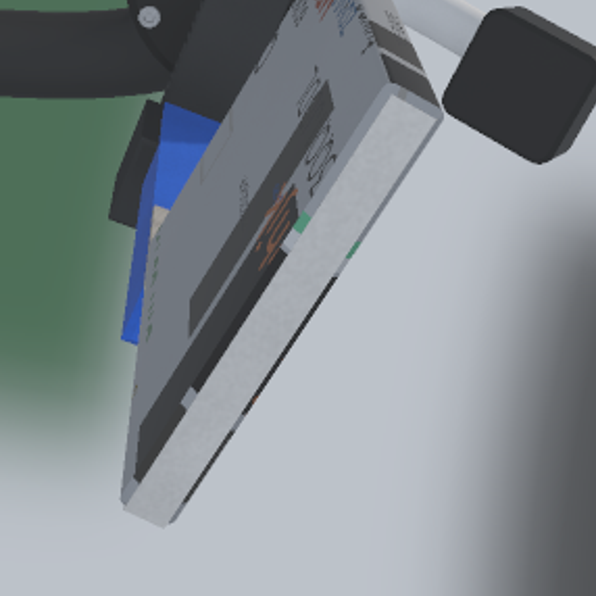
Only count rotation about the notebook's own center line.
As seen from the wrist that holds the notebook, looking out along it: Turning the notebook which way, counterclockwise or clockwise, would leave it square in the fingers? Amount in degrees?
clockwise, 7.4°
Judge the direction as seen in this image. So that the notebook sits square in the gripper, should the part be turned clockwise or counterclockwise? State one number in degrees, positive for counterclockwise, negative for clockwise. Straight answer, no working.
7.4
